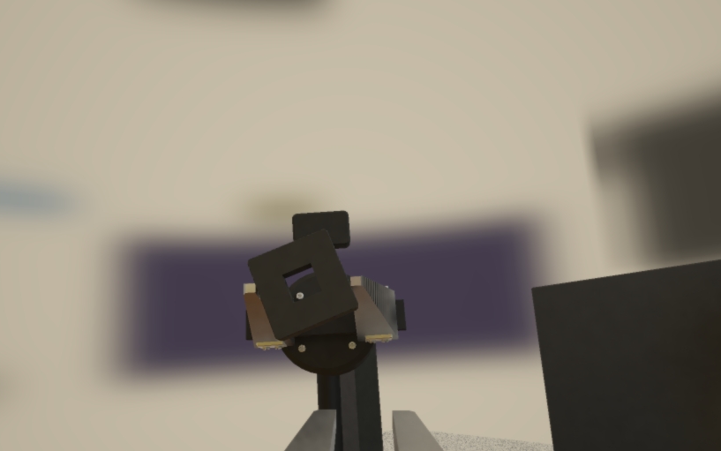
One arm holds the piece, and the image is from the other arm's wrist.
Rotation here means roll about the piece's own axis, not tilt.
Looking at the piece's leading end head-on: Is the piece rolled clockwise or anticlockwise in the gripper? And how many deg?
19° anticlockwise
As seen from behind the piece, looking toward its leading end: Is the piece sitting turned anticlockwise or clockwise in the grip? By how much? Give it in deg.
19° clockwise
